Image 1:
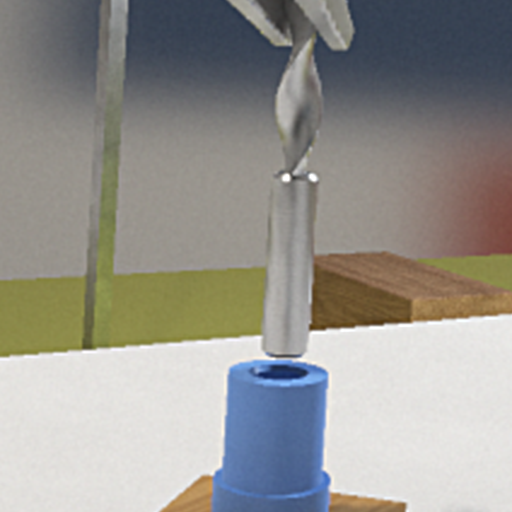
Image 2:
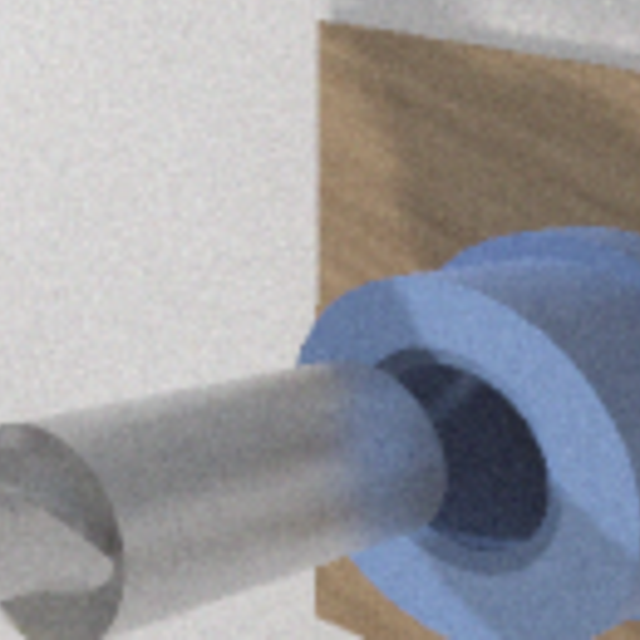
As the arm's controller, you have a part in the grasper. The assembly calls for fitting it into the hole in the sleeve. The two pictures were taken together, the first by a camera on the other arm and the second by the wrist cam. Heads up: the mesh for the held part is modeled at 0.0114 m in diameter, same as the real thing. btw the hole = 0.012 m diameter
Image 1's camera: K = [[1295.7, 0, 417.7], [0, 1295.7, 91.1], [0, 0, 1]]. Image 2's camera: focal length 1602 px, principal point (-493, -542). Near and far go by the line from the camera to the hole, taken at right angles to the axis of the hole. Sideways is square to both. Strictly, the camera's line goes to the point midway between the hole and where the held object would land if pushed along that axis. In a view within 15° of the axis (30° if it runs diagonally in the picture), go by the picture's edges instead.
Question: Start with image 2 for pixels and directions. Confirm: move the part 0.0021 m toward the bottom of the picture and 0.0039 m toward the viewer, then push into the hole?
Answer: Yes. It's already straight, so go ahead.
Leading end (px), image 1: (284, 354)
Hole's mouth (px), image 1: (278, 372)
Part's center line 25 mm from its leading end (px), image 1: (290, 251)
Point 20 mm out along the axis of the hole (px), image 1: (283, 289)
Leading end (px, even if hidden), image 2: (370, 444)
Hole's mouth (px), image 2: (452, 457)
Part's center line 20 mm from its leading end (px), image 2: (234, 480)
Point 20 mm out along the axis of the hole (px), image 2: (323, 495)
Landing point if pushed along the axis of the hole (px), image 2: (390, 438)
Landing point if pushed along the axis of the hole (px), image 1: (283, 367)

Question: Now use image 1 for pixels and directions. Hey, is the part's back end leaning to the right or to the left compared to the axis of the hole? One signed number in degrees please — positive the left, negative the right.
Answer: 0

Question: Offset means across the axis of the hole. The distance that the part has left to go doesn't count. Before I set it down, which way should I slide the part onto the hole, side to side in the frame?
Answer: Left
